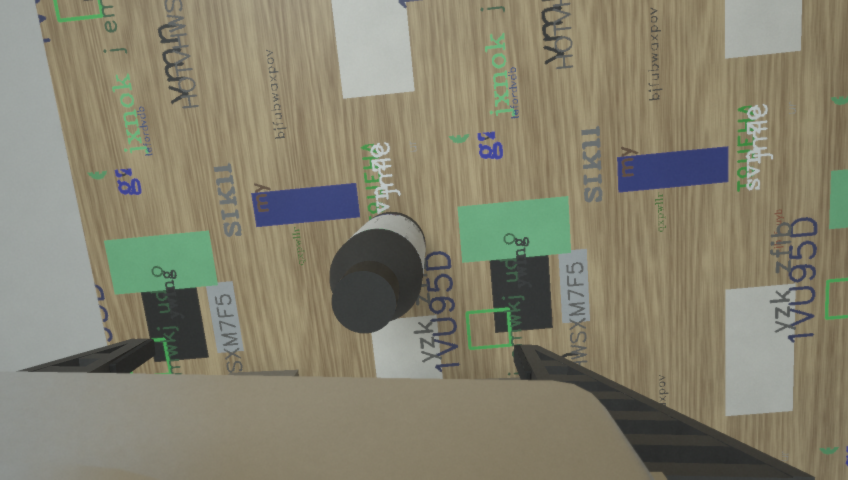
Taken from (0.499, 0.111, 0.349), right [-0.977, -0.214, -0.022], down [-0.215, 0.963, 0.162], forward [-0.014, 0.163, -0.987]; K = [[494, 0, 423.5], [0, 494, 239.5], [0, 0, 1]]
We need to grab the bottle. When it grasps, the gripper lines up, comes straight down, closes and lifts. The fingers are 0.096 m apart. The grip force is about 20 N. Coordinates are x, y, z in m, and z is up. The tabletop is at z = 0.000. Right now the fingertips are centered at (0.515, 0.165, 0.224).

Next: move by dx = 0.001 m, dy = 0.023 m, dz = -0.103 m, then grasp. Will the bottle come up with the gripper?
No

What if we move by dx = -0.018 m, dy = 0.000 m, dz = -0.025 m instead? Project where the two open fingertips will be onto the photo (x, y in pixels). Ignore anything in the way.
(254, 329) and (556, 333)

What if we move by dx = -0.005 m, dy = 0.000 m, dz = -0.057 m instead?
(252, 293) and (503, 297)

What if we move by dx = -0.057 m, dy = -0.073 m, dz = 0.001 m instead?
(421, 122) and (821, 125)
